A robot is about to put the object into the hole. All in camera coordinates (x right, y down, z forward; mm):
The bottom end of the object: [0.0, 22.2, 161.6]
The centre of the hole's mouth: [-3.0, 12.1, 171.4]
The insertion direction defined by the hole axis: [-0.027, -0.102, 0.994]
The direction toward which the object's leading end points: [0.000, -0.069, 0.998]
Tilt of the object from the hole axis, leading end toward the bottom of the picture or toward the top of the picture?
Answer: Down
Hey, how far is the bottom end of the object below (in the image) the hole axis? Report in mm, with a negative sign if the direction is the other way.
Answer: 9
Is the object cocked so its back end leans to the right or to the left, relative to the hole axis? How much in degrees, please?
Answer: Left, 2°
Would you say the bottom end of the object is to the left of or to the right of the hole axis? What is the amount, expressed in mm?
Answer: Right, 3 mm
